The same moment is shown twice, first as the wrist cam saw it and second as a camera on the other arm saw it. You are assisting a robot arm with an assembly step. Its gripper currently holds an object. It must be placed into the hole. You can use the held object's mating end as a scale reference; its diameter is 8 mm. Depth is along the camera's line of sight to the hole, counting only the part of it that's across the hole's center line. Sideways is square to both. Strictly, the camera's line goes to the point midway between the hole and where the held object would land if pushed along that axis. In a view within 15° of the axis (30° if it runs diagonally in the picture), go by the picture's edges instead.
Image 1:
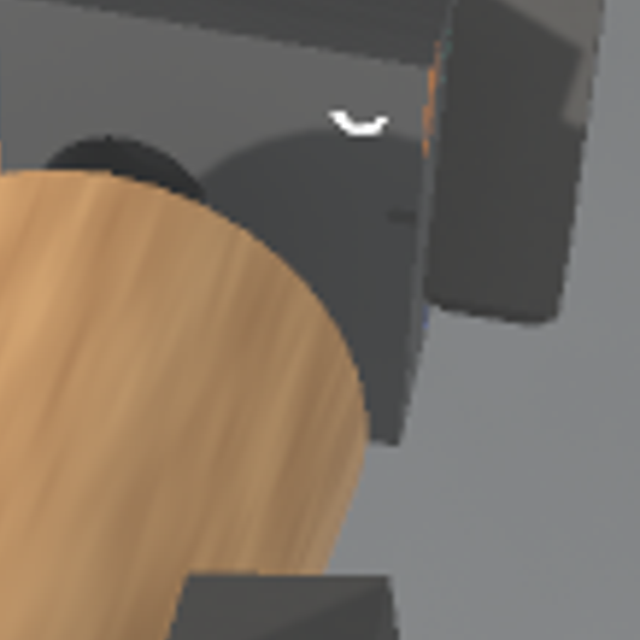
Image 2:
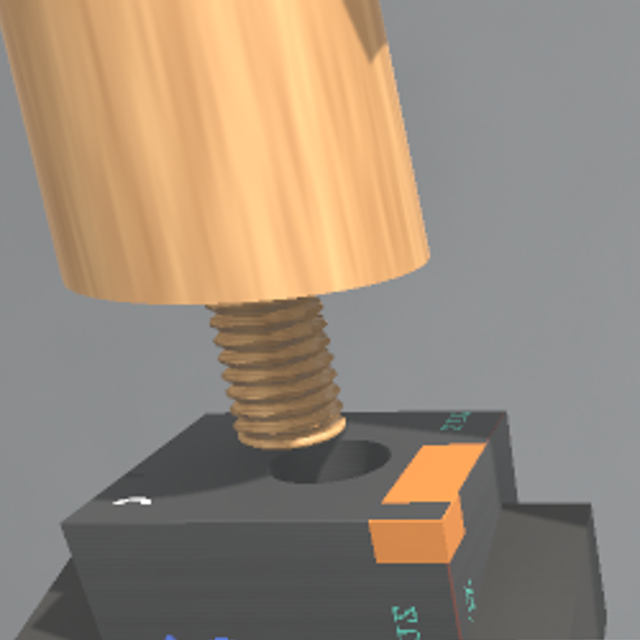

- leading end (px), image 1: (169, 259)
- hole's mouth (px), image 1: (125, 218)
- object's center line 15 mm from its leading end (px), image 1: (99, 431)
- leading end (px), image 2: (293, 432)
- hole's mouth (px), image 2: (330, 460)
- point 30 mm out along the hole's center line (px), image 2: (232, 12)
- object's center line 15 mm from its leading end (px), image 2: (247, 226)
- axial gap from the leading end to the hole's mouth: 2.1 mm
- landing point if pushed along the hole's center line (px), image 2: (299, 458)
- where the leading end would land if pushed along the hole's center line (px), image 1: (177, 236)
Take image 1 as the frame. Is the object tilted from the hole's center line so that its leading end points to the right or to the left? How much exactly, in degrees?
1 deg right
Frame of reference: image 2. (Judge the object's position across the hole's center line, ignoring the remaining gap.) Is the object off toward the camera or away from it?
away
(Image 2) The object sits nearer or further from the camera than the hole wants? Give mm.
Further, 1.6 mm.
